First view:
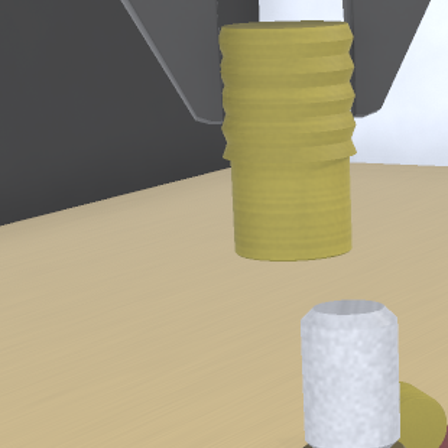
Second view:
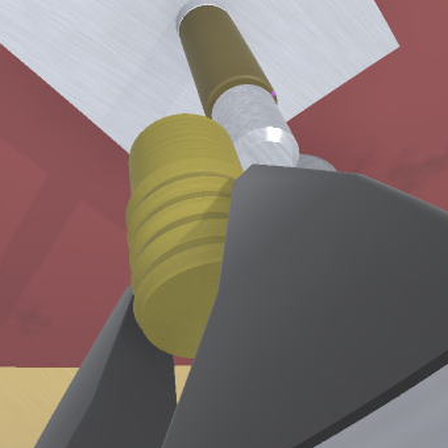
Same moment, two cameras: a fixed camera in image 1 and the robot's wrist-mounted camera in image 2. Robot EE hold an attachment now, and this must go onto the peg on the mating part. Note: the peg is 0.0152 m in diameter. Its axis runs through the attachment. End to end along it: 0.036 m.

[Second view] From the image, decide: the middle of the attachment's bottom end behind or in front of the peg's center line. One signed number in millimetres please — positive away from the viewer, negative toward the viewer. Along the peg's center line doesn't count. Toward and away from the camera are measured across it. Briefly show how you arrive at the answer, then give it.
The second view: leading end at [181, 158], peg at [266, 164]
The first view: leading end at [293, 250], peg at [348, 307]
Let g be the gap along the axis, d the offset away from the second view's camera, and s the offset to the right in the second view
s ≈ -14.9 mm
In the second view it looks -6.9 mm out along the axis: 0.62 g + 0.78 d + 0.09 s = -6.9
In the first view it looks 9.4 mm out along the axis: 0.98 g - 0.19 d - 0.09 s = 9.4
Solving: g = 5.9 mm, d = -11.8 mm
Answer: -11.8

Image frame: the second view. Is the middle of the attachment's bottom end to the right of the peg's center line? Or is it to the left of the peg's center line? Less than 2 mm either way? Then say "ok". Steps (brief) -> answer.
Leading end at [181, 158], peg at [266, 164]
Gap along the axis ≈ 6.1 mm
Pushed straight on, it lands at [177, 141]
Its miss has a component of 76.4 px to the left
Scale that way ≈ 5.13 px/mm
Offset = 76.4 / 5.13 = 14.9 mm
Answer: Left
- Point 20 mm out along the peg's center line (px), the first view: [344, 178]
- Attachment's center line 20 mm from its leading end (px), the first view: [288, 127]
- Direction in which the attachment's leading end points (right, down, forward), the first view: [0.03, 0.96, 0.27]
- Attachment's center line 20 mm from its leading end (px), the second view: [198, 232]
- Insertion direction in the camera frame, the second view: [-0.16, -0.73, 0.67]
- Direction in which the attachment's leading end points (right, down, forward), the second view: [-0.16, -0.73, 0.67]
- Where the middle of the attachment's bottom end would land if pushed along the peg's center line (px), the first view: [295, 287]

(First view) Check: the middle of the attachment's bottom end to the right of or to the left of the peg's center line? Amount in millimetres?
8.4 mm left

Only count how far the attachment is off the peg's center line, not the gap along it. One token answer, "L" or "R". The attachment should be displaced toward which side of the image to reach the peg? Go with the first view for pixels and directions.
R
